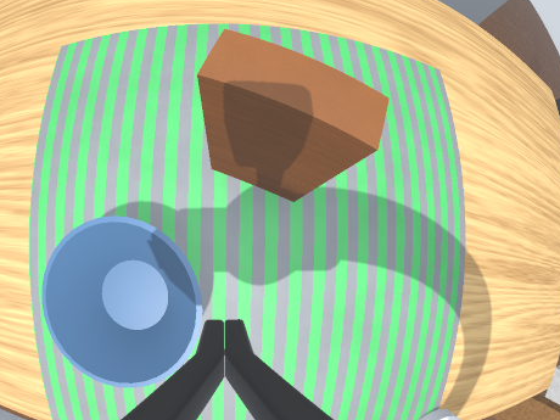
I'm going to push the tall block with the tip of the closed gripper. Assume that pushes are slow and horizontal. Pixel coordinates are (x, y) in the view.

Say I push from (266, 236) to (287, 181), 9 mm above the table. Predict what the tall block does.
It slides, and turns counterclockwise by about 25° (seen from above).

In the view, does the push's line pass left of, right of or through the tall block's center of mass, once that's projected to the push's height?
Right of it
